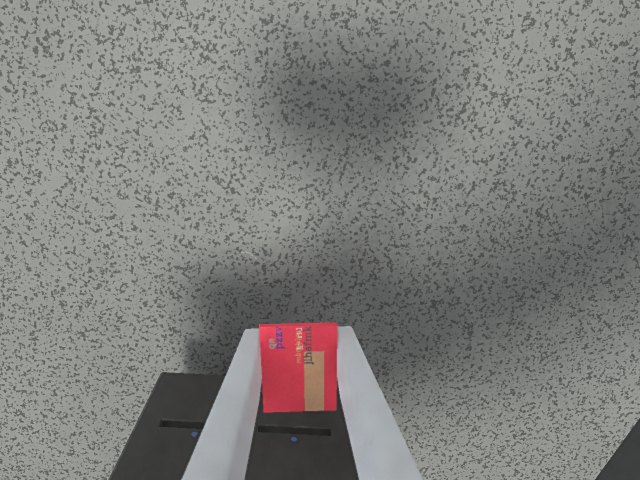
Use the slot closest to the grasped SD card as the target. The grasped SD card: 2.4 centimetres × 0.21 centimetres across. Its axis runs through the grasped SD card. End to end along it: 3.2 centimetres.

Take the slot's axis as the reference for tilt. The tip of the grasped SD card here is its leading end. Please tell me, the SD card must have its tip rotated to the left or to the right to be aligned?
To the left.

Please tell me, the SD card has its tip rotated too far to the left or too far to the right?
Too far to the right.

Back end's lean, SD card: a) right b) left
b

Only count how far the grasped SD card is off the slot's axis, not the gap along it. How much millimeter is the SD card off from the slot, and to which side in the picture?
1 mm to the right

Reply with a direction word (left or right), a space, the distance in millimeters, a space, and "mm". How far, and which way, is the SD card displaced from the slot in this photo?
right 1 mm

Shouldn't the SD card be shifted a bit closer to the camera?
No
